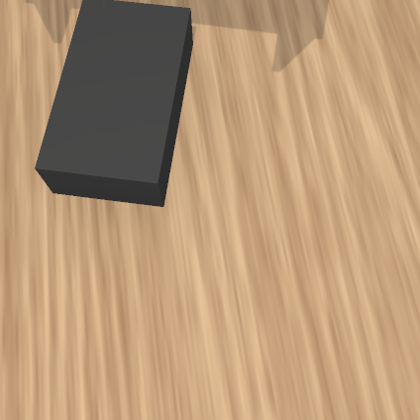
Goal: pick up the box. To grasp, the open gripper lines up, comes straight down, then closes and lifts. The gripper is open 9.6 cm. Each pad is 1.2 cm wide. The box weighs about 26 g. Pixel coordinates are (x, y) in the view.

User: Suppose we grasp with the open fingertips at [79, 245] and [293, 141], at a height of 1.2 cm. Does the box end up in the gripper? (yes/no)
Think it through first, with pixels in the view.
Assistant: Way in: clear.
The fingers overlap it by 1.4 cm from their tips.
They only catch its edge, so the first finger pushes it aside.
Answer: no
